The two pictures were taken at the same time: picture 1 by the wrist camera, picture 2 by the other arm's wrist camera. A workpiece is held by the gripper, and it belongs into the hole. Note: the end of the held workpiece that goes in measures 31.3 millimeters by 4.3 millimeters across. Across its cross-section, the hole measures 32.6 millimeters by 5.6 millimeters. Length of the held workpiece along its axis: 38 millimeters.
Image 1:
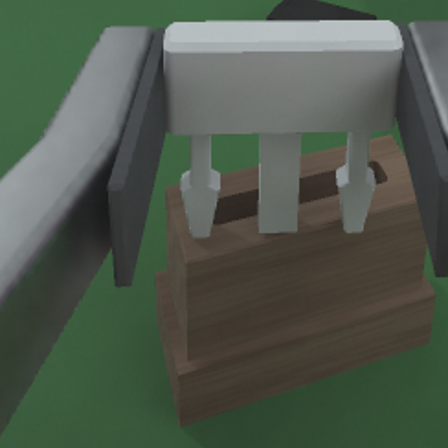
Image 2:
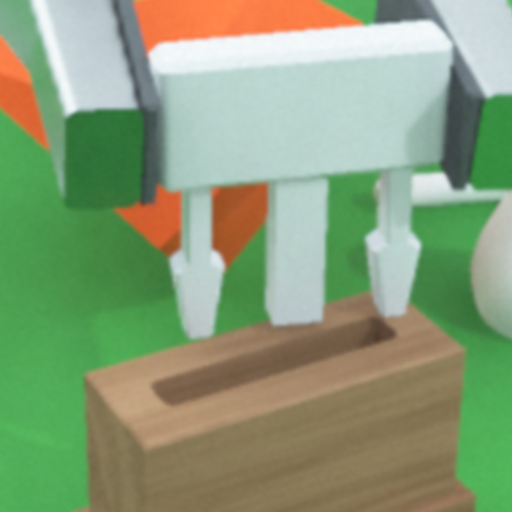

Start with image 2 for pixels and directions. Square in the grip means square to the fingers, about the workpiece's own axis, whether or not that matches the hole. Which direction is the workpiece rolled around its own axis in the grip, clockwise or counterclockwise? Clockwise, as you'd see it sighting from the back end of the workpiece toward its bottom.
counterclockwise
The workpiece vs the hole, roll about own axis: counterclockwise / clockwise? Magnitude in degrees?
clockwise, 16 degrees
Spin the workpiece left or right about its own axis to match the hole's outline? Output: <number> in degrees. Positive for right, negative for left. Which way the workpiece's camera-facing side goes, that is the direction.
16
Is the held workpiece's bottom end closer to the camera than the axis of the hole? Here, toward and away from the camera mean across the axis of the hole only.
no
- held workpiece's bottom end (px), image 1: (277, 224)
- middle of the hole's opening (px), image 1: (299, 191)
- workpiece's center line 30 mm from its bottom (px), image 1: (282, 75)
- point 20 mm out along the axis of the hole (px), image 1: (303, 98)
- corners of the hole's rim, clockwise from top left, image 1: (204, 201), (377, 159), (390, 181), (212, 226)
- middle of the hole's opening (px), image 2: (276, 359)
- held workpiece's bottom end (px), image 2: (293, 317)
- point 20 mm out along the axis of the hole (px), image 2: (279, 216)
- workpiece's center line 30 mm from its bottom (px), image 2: (299, 102)
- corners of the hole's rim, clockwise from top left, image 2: (146, 383), (376, 314), (401, 336), (167, 408)
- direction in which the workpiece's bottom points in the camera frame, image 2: [0.01, 0.90, 0.43]
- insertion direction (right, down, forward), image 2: [0.01, 0.90, 0.43]
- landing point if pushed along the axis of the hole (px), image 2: (293, 321)
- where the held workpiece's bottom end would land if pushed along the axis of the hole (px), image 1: (277, 227)
